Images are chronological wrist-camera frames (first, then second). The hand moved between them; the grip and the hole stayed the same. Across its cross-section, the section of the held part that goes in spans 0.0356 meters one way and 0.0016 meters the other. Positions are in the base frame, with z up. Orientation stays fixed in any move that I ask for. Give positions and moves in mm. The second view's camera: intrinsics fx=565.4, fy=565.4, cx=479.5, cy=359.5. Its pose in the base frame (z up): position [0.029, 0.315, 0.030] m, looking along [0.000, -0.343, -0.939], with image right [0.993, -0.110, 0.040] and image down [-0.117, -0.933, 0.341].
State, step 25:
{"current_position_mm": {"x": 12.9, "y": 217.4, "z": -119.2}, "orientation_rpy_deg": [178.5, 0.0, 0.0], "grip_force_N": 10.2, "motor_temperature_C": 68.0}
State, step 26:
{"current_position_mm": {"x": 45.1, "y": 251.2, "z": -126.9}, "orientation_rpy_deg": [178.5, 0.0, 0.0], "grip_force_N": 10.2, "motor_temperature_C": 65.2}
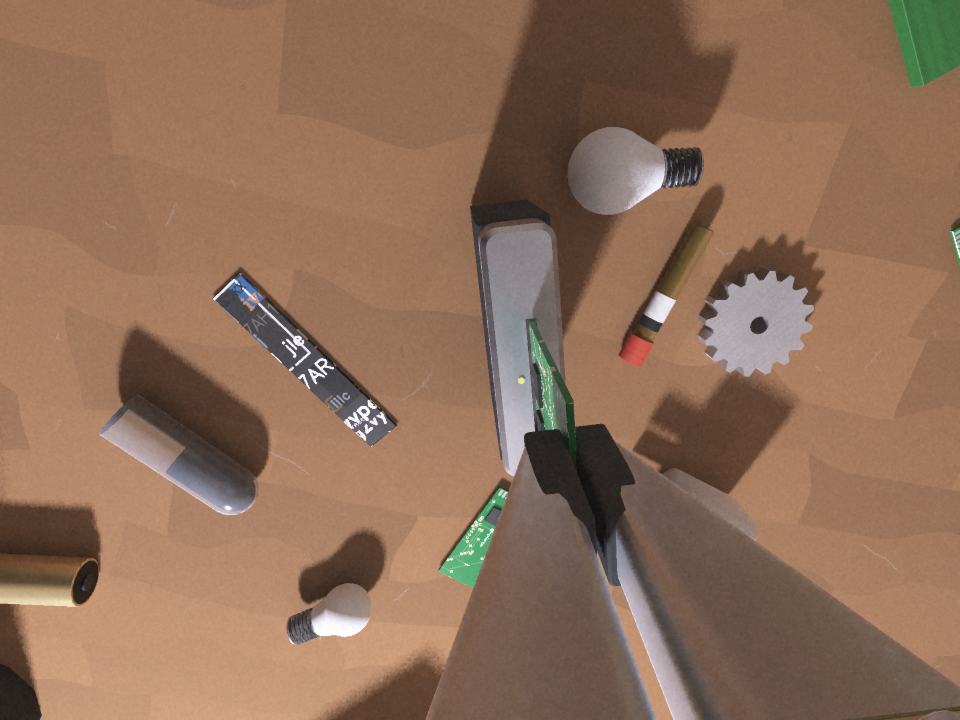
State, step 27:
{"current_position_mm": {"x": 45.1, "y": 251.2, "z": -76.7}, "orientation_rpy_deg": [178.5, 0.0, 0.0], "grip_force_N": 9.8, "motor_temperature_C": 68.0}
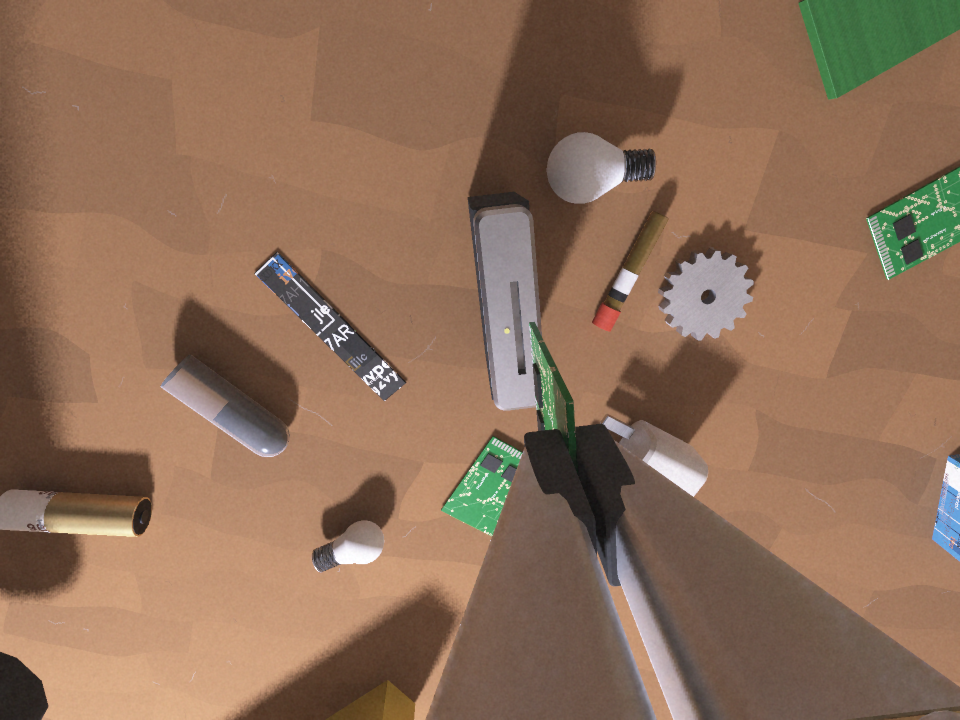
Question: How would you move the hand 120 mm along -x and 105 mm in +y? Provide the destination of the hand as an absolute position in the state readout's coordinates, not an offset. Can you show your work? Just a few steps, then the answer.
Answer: Now at {"x": 45.1, "y": 251.2, "z": -76.7}
Move by {"x": -120.0, "y": 105.0, "z": 0.0}
x: 45.1 - 120.0 = -74.9
y: 251.2 + 105.0 = 356.2
z: -76.7 + 0.0 = -76.7
Answer: {"x": -74.9, "y": 356.2, "z": -76.7}
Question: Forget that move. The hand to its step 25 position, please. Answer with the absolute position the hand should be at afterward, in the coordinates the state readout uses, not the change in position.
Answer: {"x": 12.9, "y": 217.4, "z": -119.2}
